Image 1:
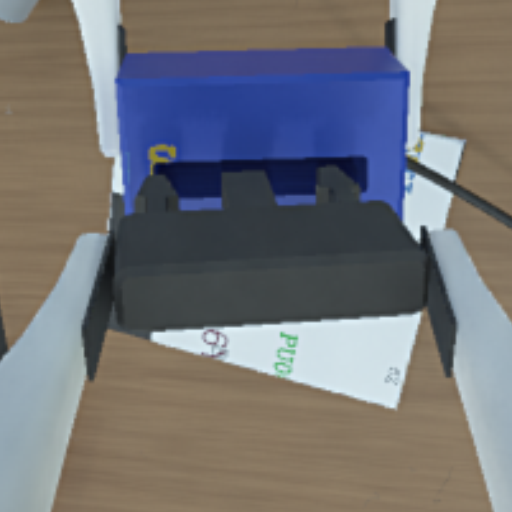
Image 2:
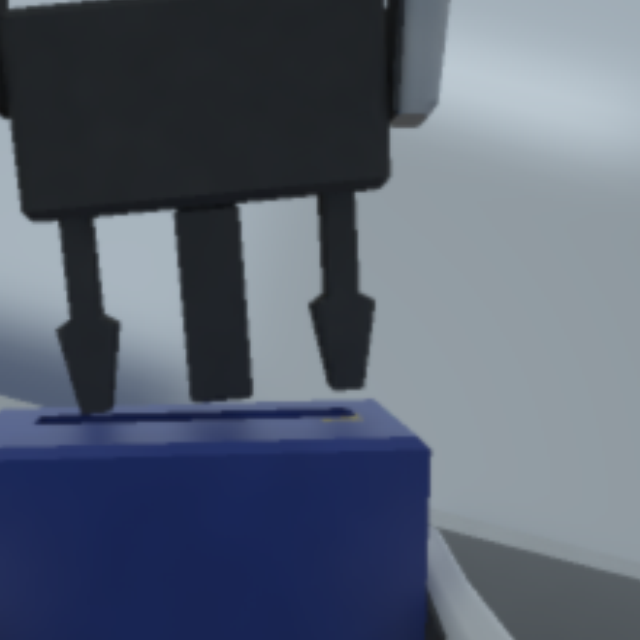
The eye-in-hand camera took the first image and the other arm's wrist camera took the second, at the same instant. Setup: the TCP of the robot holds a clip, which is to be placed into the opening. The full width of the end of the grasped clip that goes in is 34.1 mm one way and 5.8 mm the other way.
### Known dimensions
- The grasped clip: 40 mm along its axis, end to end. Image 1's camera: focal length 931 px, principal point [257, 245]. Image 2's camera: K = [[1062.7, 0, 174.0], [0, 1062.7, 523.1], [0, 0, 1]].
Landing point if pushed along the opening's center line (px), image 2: [221, 413]

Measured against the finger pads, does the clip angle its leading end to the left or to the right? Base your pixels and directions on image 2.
Right
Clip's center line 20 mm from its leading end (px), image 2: [205, 209]
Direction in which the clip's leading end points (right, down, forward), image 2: [0.09, 0.96, 0.26]
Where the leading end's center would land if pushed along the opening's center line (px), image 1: [242, 184]
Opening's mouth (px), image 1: [261, 177]
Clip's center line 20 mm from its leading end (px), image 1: [256, 233]
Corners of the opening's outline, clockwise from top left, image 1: [151, 162], [368, 155], [367, 193], [154, 199]
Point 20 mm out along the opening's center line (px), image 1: [268, 221]
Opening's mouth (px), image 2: [194, 416]
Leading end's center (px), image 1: [242, 188]
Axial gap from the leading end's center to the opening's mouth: 1.8 mm
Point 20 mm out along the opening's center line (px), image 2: [189, 226]
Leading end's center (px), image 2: [221, 397]

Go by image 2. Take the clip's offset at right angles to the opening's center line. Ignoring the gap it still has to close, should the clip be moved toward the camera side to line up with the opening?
Yes

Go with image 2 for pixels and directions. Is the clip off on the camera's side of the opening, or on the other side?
the other side
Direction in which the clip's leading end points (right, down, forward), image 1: [-0.11, -0.37, 0.92]

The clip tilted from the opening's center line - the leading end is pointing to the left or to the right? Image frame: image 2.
Right

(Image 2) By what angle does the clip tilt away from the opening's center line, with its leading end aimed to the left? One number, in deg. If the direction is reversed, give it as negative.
-4

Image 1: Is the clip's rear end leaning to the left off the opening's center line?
No

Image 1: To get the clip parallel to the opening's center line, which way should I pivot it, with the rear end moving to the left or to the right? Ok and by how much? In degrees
4 degrees left

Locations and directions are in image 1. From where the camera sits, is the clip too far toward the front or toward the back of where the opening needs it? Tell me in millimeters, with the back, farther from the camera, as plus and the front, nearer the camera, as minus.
+0.7 mm

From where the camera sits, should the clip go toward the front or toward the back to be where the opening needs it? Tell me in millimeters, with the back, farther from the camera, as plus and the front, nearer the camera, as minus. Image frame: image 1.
-0.7 mm
